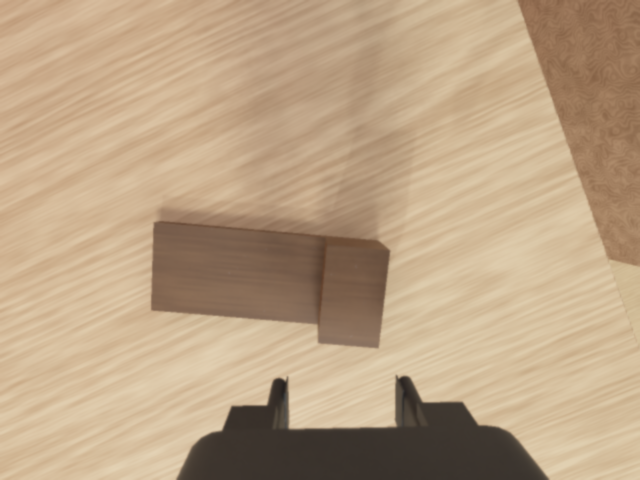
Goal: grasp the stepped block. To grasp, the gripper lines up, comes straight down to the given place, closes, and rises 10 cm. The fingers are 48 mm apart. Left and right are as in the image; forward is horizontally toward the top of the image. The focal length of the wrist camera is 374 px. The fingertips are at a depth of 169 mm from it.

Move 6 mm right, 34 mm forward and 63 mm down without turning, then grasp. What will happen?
It's held firmly, and lifts cleanly.

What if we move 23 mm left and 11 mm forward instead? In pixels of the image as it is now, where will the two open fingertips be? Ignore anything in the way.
(237, 377) and (344, 375)

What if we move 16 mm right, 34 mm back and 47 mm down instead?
(322, 408) and (403, 407)

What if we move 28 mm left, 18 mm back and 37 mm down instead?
(243, 392) and (330, 390)

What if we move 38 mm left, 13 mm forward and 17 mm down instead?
(214, 356) and (312, 354)

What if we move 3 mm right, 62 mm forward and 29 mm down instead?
(297, 253) and (392, 252)

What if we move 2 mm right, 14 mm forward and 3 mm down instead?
(293, 366) and (399, 364)

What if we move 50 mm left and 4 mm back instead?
(178, 408) and (284, 406)

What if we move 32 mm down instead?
(293, 366) and (382, 364)
